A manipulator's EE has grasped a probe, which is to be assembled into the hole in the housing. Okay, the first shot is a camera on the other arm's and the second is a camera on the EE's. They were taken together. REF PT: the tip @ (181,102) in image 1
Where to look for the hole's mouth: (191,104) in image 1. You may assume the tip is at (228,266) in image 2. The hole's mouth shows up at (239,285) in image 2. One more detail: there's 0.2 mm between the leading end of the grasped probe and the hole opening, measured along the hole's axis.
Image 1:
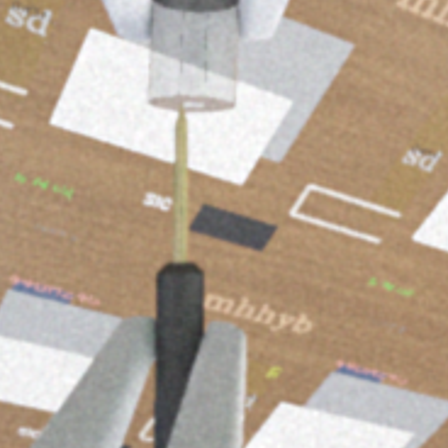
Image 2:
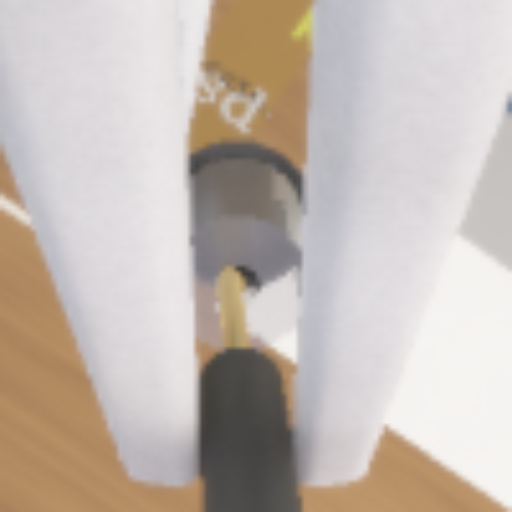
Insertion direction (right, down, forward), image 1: [0.04, -0.97, 0.23]
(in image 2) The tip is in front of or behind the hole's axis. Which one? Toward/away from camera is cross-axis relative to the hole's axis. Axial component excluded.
In front
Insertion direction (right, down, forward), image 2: [-0.04, -0.52, 0.85]
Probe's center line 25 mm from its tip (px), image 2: (237,363)
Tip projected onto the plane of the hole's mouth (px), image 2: (228,265)
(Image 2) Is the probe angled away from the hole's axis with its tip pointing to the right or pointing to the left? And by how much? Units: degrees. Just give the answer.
2° left
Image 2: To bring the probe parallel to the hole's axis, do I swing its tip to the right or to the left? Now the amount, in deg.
2° right
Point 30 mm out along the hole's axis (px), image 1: (184,271)
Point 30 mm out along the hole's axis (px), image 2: (243,404)
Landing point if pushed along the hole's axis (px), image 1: (181,102)
